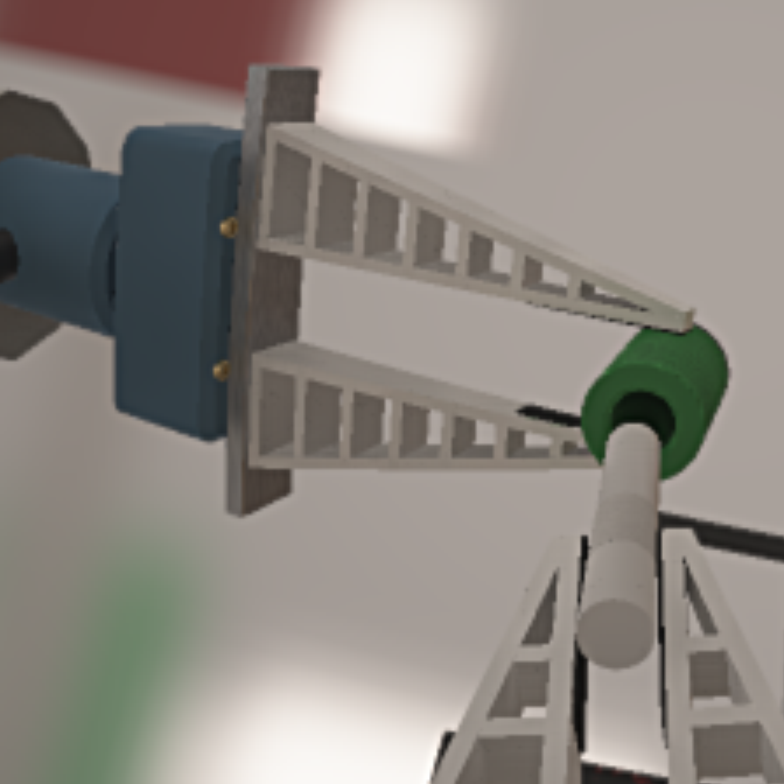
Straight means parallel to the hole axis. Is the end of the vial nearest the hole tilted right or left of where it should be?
left

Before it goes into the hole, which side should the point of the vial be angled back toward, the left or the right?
It should be angled back toward the right.

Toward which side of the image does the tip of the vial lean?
Left

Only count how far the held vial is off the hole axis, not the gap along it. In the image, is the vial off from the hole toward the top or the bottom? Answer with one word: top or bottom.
bottom
